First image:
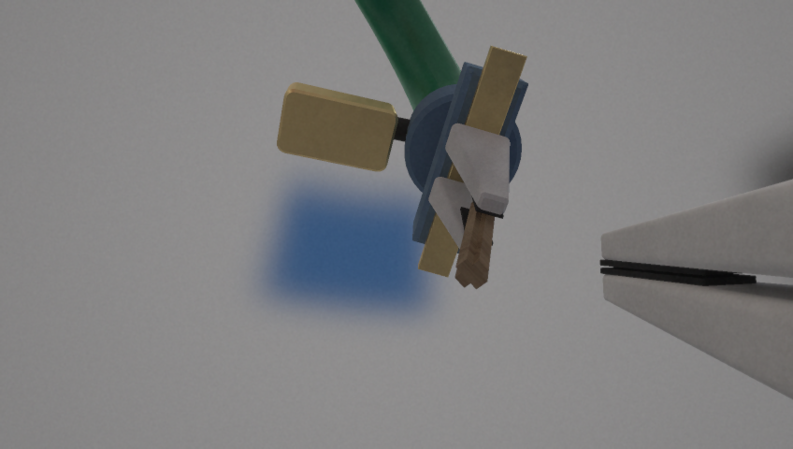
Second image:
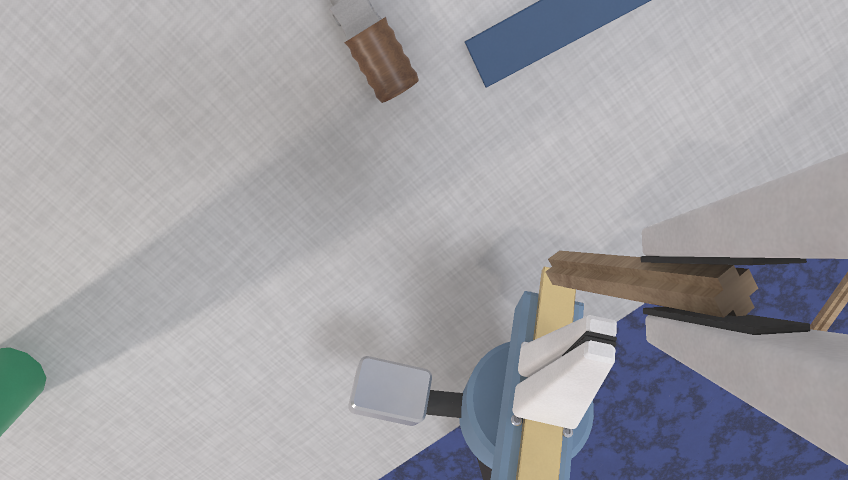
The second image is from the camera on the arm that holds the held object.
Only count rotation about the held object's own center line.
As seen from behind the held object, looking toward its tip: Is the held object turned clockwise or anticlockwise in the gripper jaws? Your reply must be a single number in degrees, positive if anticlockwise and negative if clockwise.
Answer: 31
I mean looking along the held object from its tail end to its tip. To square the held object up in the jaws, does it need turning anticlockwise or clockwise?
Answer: Clockwise
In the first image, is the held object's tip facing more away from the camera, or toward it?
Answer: Toward
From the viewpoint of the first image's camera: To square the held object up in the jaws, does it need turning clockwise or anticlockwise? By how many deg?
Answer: 31° anticlockwise
